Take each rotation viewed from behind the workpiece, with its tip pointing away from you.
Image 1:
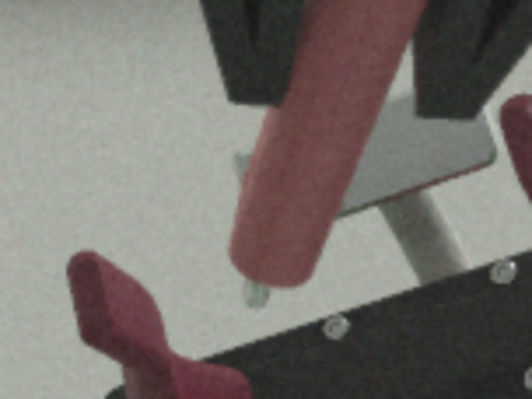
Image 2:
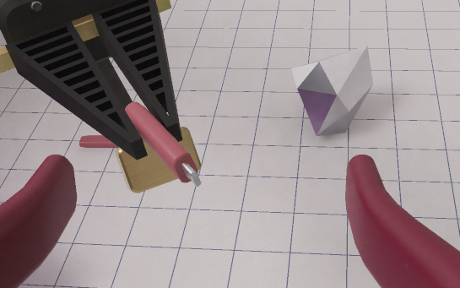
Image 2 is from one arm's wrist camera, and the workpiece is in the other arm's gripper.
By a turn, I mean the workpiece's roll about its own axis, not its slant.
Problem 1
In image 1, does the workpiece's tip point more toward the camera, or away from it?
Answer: away
